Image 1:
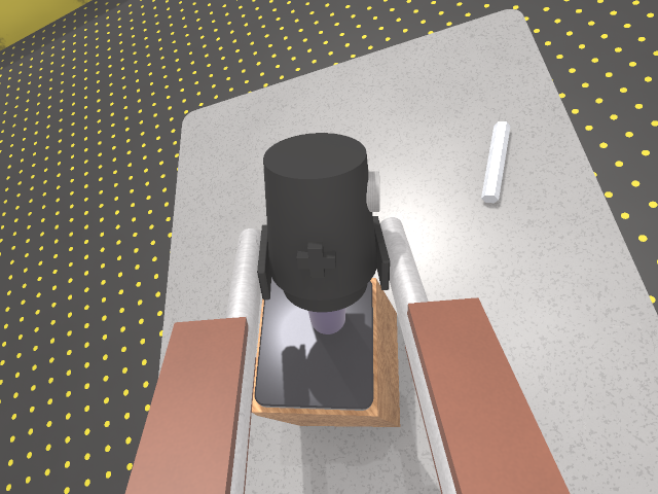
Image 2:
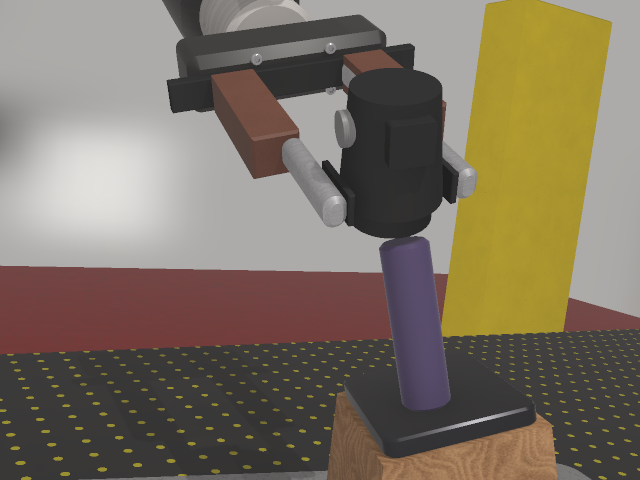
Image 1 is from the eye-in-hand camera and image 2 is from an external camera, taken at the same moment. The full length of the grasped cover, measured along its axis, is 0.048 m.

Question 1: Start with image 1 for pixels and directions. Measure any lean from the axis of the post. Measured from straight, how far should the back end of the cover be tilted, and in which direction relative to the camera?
26.6°, toward the camera
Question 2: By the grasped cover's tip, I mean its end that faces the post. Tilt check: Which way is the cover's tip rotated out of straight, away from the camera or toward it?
The tip is rotated 26.6° toward the camera.
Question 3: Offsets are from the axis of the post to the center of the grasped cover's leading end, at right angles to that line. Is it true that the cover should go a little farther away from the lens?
Yes
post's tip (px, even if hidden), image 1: (322, 270)
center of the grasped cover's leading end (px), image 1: (325, 282)
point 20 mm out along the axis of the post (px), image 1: (319, 246)
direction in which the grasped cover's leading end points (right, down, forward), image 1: [0.05, 0.79, 0.61]
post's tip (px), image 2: (403, 241)
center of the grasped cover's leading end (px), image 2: (388, 214)
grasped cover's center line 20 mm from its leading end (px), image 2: (391, 164)
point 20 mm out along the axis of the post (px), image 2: (395, 182)
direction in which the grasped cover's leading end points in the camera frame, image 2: [0.01, 0.81, 0.58]
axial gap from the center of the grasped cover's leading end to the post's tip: 8.5 mm
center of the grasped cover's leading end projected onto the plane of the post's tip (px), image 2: (392, 238)
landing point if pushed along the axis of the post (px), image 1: (325, 290)
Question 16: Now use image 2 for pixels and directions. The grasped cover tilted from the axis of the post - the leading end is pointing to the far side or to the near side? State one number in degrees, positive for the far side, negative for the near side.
25.0
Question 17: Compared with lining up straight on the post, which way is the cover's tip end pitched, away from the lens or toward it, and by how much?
Away from the lens, 25.0°
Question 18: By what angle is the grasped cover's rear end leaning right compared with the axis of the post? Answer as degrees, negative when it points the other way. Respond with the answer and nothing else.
9.4
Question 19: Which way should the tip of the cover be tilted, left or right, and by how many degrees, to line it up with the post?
Right, 9.4 degrees
